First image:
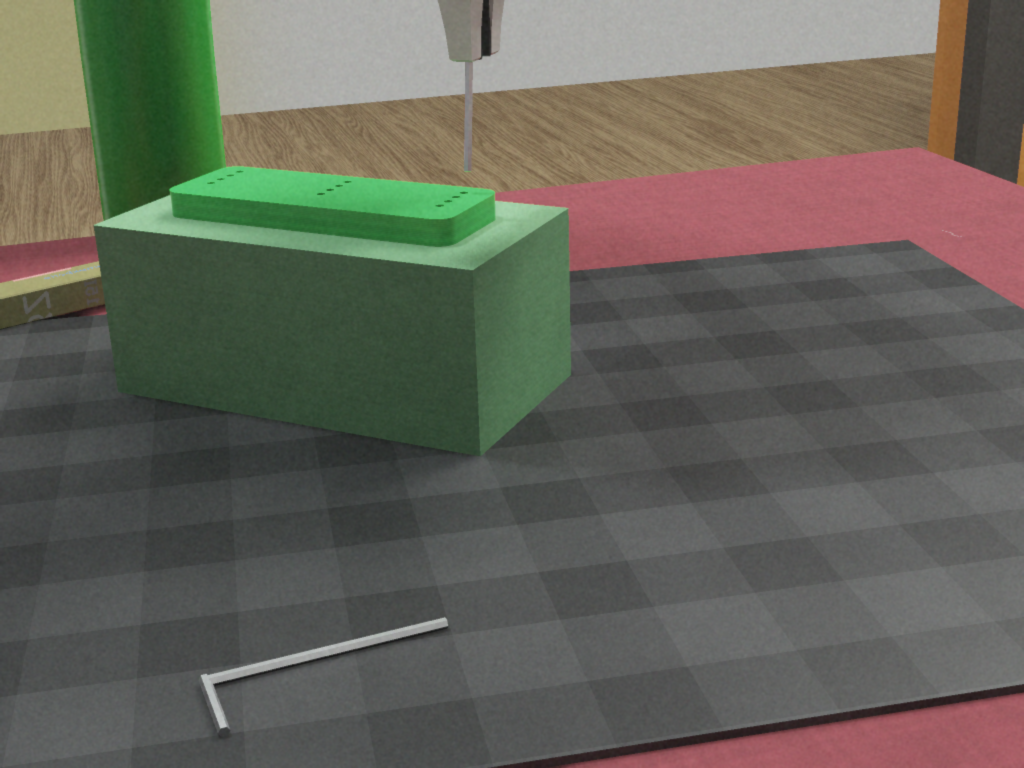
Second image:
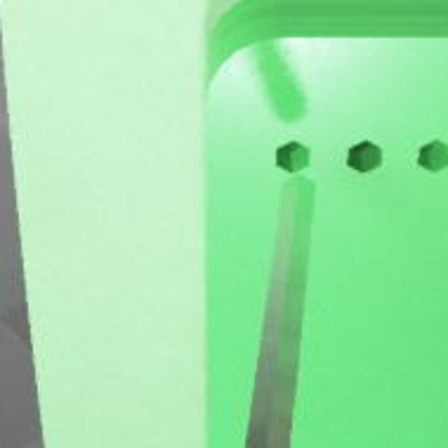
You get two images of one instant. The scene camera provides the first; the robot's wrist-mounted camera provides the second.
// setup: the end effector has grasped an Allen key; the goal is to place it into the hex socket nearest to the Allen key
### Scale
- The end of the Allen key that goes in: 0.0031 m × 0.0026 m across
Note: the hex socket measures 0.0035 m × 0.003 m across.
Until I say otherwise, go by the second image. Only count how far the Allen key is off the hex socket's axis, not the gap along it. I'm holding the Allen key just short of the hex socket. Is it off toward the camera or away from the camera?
It's off toward the camera.
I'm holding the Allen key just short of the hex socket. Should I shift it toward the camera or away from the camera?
I should shift it away from the camera.
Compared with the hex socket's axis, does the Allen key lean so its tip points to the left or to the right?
Right
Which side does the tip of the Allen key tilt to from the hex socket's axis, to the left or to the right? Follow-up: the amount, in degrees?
Right, 7 deg
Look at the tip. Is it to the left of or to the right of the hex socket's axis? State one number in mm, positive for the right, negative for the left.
0.2
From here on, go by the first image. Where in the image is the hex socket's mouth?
(463, 192)
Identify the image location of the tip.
(467, 171)
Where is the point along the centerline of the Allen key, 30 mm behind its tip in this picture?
(468, 85)
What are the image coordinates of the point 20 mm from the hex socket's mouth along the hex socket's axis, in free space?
(461, 137)
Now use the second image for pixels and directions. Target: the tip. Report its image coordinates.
(298, 189)
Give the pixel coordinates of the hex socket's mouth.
(292, 157)
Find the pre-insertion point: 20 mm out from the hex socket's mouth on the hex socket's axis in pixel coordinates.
(308, 300)
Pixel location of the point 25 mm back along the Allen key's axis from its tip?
(273, 403)
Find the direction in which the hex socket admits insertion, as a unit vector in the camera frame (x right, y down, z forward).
[0.00, -0.44, 0.90]
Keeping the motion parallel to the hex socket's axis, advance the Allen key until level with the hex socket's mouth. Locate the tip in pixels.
(293, 137)
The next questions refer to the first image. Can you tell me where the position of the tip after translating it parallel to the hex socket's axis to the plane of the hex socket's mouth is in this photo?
(468, 193)
